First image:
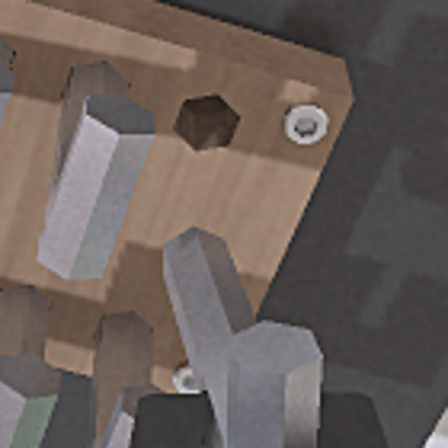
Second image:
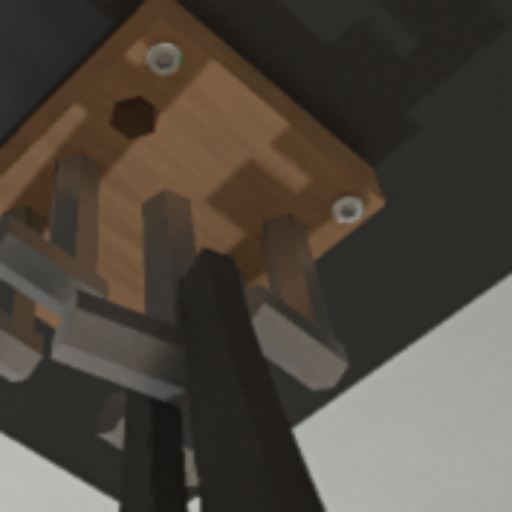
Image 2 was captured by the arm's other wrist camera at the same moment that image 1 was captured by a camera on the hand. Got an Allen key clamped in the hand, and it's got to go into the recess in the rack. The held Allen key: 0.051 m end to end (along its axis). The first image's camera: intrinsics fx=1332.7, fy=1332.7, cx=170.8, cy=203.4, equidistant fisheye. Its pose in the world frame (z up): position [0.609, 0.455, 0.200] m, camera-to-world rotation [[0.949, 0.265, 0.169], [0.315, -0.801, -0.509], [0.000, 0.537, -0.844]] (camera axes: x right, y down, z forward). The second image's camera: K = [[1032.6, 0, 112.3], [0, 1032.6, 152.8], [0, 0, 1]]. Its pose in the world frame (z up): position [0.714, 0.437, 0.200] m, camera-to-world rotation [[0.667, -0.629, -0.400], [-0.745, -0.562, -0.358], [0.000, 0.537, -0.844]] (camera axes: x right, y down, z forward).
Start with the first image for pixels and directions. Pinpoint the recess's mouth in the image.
[206, 123]

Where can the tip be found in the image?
[193, 255]

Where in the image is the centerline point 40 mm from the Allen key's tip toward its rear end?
[256, 440]

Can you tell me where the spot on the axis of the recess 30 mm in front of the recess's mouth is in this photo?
[212, 239]

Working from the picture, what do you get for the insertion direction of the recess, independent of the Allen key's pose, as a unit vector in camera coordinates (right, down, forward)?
[0.00, -0.54, 0.84]

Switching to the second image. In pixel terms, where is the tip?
[167, 212]

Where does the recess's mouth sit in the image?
[134, 118]

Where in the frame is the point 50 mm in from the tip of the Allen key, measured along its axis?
[180, 383]

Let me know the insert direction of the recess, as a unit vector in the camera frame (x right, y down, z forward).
[0.00, -0.54, 0.84]

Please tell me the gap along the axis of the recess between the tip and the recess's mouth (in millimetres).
23.8 mm

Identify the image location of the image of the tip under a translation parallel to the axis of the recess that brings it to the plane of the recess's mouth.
[161, 139]

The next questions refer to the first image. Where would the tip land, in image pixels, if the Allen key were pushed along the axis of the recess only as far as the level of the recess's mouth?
[191, 162]

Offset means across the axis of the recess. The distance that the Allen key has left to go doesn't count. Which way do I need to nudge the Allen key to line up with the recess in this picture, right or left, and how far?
Right, 2.5 mm

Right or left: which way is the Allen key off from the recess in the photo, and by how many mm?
Left, 2.5 mm

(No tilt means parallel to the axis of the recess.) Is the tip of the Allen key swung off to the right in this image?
No.

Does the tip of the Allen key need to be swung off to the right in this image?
Yes.

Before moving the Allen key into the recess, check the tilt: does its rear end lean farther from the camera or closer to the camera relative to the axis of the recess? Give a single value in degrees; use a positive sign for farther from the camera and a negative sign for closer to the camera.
-4

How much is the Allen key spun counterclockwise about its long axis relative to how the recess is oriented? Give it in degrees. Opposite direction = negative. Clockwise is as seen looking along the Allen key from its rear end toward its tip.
+18

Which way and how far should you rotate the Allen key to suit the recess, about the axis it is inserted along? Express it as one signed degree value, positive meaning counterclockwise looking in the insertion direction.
-18°

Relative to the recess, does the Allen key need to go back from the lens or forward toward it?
Forward toward the lens, 6.5 mm.

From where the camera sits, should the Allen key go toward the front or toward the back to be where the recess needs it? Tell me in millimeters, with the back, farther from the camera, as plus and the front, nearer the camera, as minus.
-6.5 mm

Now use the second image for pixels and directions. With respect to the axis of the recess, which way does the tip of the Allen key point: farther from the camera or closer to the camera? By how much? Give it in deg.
Farther, 10 degrees

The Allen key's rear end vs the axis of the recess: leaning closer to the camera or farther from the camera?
Closer
